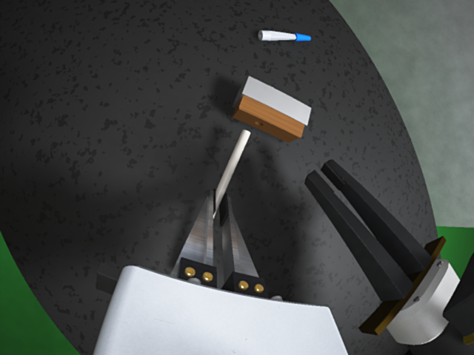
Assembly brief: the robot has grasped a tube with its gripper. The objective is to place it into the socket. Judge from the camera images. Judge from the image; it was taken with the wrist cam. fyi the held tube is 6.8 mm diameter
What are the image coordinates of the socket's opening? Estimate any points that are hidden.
[259, 123]

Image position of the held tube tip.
[246, 131]

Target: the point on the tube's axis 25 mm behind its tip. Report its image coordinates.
[234, 159]

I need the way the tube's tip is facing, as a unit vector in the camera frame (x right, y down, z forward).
[0.39, -0.91, 0.11]

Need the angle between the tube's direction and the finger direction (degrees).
63

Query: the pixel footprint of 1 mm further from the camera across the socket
0.5

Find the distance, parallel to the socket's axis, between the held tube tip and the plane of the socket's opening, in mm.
14.3 mm

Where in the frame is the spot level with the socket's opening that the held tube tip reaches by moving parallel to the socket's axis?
[251, 116]

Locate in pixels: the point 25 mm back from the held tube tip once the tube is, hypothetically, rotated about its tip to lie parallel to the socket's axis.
[236, 160]

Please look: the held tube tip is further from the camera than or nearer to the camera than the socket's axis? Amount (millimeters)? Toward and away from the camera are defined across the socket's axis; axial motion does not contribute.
8.3 mm nearer

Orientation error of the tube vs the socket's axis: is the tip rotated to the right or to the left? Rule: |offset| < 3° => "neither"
Right

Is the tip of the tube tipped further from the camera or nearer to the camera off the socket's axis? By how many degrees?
4° nearer

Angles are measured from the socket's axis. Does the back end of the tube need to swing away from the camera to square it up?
No

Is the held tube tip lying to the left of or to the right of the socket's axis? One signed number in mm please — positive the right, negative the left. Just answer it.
-7.9

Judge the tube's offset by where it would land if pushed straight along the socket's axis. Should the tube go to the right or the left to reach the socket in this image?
The right

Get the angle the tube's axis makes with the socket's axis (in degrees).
6
